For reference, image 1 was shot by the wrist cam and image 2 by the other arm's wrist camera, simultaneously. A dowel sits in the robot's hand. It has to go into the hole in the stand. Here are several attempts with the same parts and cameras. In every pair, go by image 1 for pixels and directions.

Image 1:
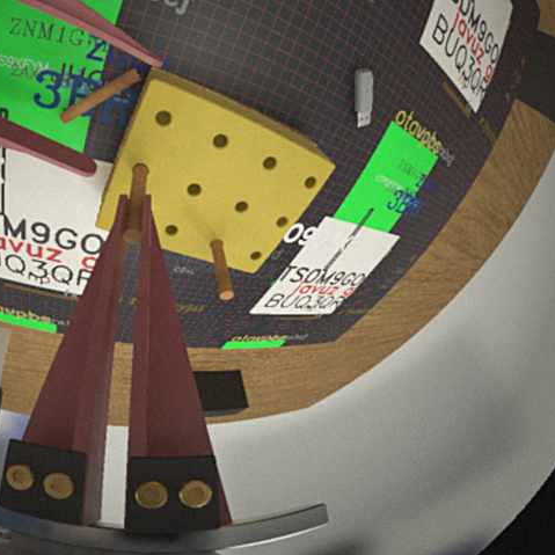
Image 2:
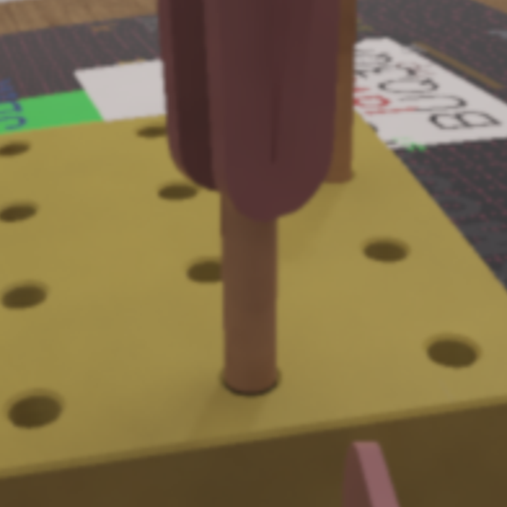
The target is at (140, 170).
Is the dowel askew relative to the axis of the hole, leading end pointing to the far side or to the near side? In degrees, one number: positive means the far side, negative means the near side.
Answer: 0
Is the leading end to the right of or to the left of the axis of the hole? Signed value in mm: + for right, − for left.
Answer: 0
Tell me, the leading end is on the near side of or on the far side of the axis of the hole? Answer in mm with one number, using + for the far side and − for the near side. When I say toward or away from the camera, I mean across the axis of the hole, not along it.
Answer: 0
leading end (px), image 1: (140, 171)

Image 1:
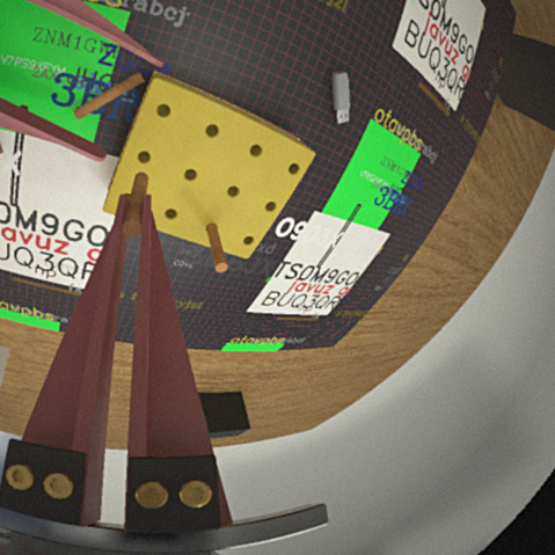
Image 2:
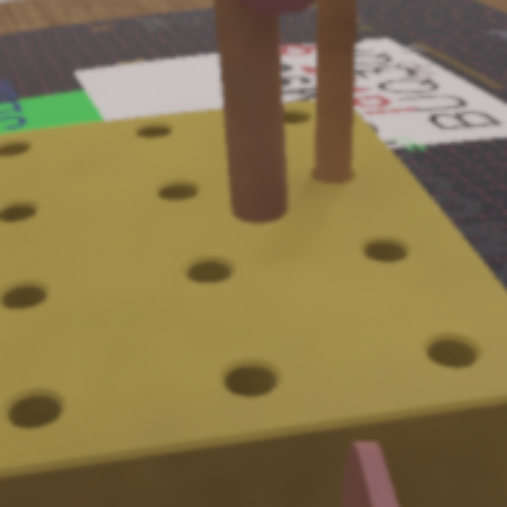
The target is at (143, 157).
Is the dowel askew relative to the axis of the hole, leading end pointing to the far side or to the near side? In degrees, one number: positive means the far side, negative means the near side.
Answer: 4
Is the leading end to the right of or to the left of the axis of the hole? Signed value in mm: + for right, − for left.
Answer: 0
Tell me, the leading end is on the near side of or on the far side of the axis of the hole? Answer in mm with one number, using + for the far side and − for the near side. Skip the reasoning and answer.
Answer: 2
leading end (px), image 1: (141, 178)

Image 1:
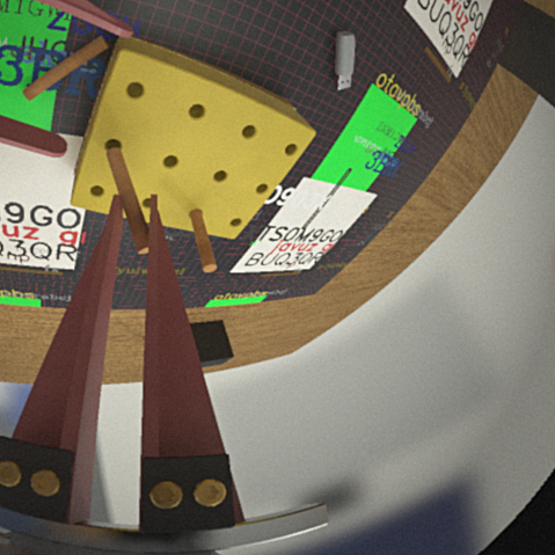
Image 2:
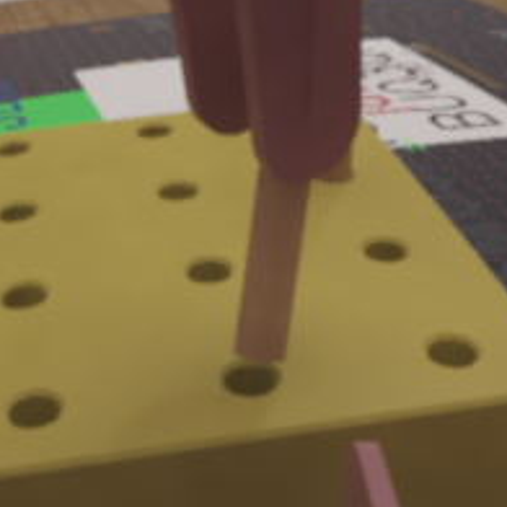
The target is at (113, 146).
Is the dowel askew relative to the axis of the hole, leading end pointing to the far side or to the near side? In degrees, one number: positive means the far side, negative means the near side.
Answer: -19
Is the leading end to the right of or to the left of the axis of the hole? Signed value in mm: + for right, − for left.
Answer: 0
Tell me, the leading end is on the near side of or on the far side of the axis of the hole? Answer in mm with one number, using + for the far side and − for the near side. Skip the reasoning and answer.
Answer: 2
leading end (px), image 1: (113, 152)

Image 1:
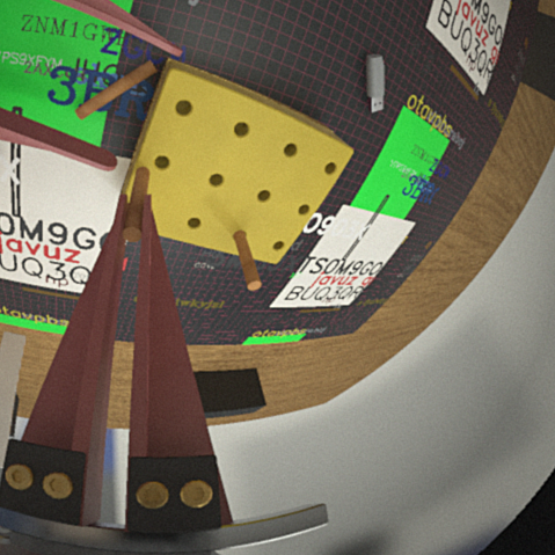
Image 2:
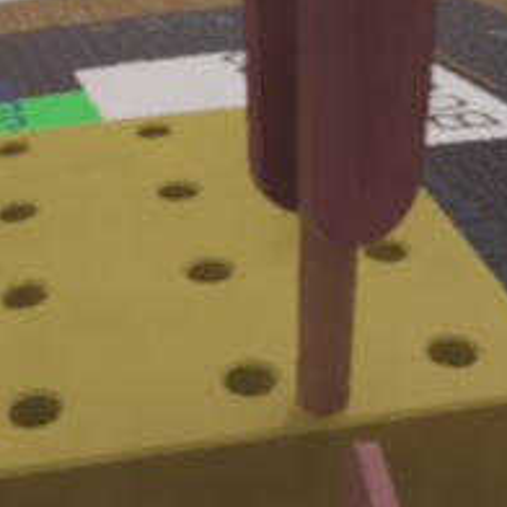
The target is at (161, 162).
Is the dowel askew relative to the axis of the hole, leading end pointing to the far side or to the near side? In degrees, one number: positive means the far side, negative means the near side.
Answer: 2
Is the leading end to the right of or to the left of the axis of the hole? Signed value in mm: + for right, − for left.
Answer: -10
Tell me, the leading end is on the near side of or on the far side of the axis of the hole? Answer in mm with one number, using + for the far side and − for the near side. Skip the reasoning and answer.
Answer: 6
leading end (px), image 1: (142, 172)

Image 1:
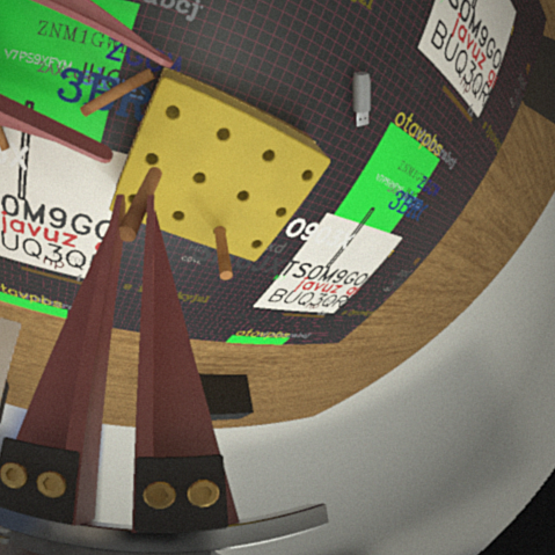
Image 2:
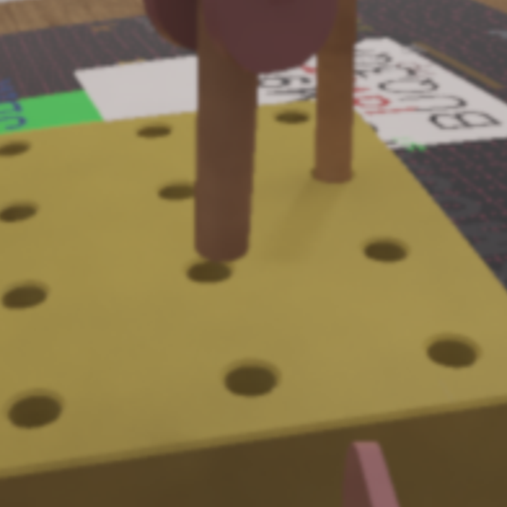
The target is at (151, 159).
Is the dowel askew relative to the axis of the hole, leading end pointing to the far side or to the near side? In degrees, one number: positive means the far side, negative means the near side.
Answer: 0
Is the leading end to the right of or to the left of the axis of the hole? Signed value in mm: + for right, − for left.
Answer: 3
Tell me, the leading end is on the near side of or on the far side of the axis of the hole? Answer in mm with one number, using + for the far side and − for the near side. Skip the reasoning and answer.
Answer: -3
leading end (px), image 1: (155, 173)
